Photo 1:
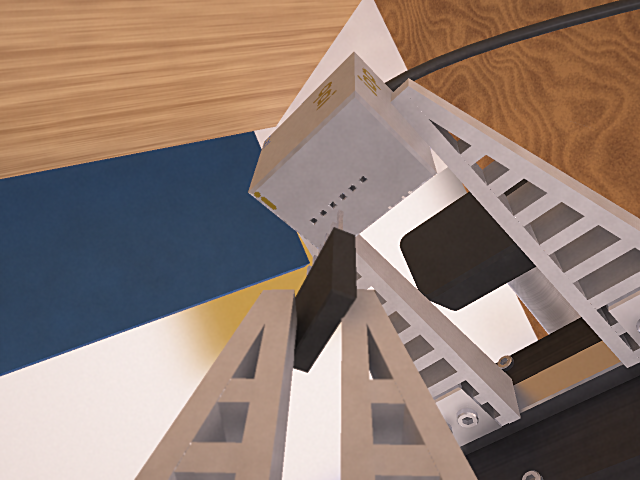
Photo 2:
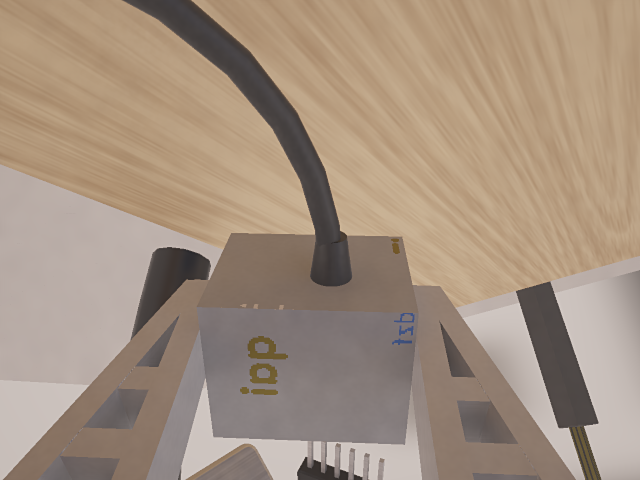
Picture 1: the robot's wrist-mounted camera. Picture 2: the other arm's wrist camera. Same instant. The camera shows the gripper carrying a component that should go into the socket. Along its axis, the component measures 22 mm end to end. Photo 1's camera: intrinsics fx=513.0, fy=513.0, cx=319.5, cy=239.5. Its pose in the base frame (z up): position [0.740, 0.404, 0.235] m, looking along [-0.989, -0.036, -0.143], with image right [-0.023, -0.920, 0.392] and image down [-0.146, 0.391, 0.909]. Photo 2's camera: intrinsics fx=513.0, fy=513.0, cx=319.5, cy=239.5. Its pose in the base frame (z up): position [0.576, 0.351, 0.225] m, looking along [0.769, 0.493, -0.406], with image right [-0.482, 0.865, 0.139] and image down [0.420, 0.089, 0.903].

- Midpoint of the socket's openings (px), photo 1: (337, 201)
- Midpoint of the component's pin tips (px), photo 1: (324, 240)
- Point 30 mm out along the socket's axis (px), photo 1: (333, 315)
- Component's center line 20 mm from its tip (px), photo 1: (319, 325)
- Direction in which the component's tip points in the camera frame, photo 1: [0.04, -0.58, 0.81]
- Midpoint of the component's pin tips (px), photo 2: (345, 447)
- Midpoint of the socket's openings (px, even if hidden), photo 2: (329, 401)
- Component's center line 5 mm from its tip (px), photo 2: (344, 468)
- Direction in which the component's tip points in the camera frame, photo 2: [0.01, -0.90, -0.44]
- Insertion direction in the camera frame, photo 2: [0.00, -0.89, -0.45]
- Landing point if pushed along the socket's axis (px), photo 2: (346, 401)
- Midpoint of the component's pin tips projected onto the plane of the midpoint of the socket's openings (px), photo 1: (326, 208)
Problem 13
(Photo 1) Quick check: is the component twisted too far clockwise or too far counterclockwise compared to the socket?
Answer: counterclockwise
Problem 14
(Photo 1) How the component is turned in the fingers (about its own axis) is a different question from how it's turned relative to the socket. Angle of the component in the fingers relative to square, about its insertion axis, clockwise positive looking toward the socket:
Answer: +25.6°
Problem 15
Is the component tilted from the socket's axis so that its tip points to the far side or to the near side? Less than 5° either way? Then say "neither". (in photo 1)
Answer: neither
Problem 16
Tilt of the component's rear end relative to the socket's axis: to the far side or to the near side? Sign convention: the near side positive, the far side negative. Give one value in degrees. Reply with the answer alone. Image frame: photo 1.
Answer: 0.0
